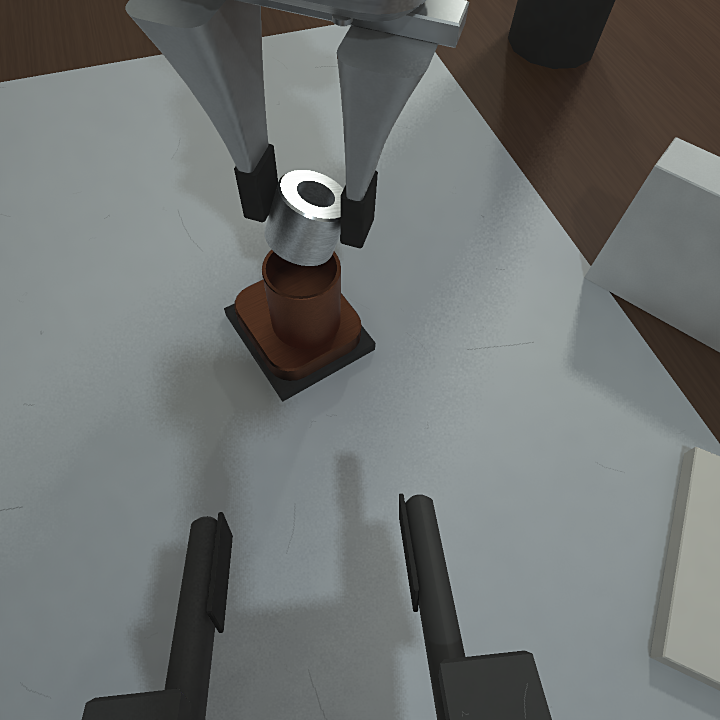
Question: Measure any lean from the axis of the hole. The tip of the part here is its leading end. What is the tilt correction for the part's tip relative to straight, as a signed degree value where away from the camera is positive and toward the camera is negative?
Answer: +5.7°

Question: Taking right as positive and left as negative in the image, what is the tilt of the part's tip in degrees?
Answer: -19.1°

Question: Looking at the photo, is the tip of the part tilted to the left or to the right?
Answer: To the left.

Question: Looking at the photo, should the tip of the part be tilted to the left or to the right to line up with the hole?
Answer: To the right.

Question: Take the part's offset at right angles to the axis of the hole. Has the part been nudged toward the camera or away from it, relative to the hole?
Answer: Away from it

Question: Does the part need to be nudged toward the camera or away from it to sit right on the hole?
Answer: Toward it

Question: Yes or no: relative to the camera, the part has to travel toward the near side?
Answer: Yes
